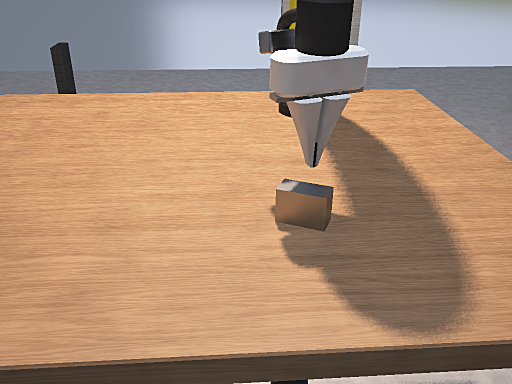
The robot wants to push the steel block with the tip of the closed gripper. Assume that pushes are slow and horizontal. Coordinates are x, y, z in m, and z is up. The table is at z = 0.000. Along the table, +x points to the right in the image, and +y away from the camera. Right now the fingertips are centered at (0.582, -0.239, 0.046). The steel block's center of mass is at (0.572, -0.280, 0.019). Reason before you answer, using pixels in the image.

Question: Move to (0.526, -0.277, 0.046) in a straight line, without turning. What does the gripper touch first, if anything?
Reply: Path of the gripper's tip: (311, 165) to (260, 180)
Height above the table: 0.046 m to 0.046 m
Nothing is in the way.
Answer: Nothing
